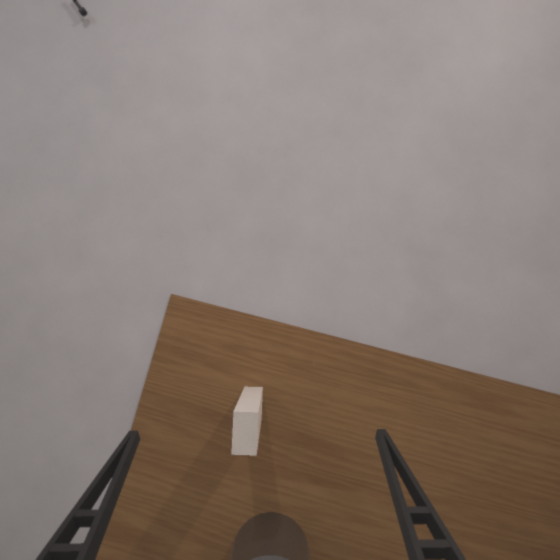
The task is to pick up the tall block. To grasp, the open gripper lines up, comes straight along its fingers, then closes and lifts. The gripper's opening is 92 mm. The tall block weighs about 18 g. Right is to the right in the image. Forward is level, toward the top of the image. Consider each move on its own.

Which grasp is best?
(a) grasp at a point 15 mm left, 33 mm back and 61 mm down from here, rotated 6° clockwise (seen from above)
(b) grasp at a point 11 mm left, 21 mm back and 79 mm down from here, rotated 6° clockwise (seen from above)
(b)

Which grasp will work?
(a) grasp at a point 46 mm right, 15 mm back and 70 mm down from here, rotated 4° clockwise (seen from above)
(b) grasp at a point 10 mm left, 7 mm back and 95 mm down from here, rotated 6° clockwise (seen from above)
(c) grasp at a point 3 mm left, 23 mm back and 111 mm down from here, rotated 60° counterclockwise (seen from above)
(b)

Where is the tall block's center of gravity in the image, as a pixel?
(249, 415)

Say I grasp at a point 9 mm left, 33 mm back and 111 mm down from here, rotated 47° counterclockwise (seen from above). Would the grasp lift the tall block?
No

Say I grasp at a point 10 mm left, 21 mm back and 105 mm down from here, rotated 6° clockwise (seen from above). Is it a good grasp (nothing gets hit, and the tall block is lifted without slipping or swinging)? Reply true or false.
true

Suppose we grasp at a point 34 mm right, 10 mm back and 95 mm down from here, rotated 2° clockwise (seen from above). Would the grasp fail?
Yes

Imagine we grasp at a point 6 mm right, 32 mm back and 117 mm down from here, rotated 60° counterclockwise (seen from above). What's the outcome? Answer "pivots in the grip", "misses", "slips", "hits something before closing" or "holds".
hits something before closing

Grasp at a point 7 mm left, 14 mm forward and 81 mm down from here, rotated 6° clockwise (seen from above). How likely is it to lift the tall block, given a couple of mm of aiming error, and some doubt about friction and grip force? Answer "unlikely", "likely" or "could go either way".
likely
